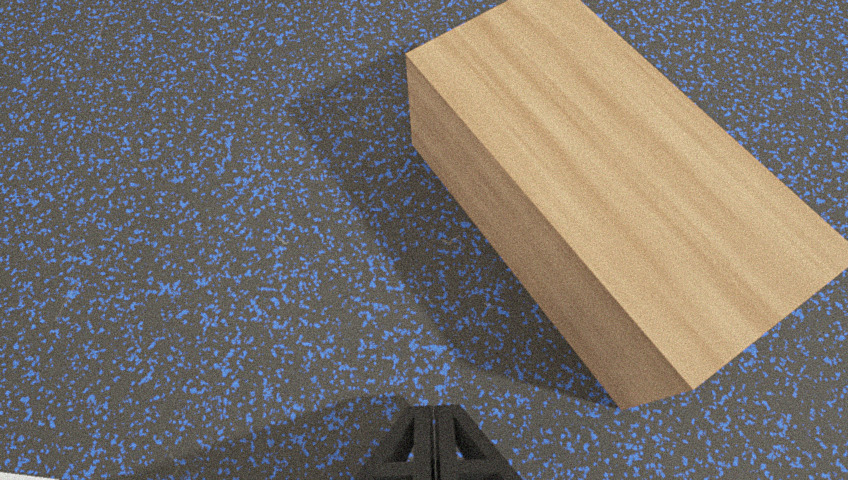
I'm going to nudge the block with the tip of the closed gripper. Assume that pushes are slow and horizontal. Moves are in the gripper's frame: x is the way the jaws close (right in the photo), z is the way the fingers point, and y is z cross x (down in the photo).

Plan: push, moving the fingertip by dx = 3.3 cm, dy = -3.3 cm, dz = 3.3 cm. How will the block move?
It slides along with almost no turn.
